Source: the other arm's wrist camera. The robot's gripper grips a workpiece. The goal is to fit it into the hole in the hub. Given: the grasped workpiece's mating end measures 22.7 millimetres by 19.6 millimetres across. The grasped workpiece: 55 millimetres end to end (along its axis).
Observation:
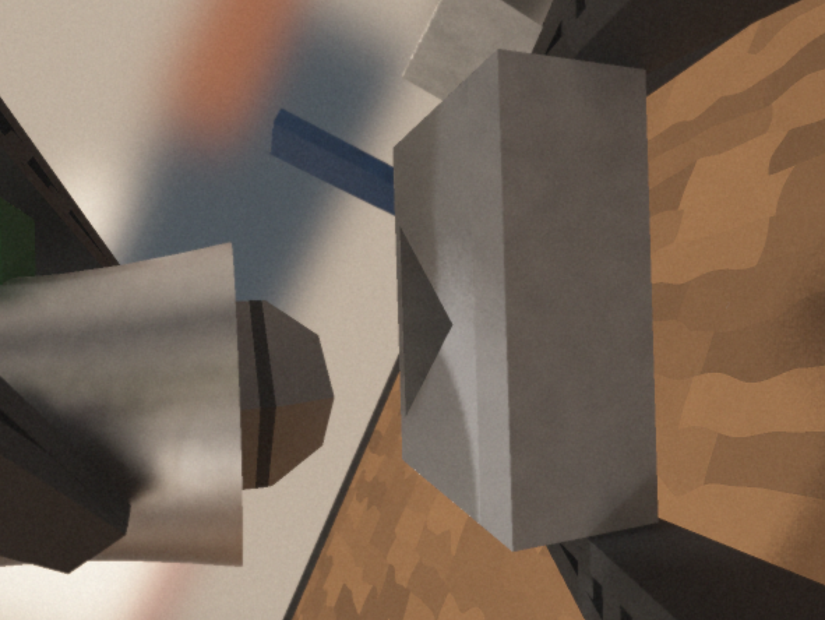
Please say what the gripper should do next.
Twist the workpiece 2.5° clockwise, as seen from its rear end. Move the workpiece 7.6 mm up in the image and 3.3 mm towards the camera. Then slide it straight in.
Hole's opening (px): (416, 322)
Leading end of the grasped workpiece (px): (324, 392)
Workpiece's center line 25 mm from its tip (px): (67, 413)
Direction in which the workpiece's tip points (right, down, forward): [0.90, -0.03, 0.44]

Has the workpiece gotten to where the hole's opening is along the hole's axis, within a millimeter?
No
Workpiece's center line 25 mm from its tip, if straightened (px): (67, 413)
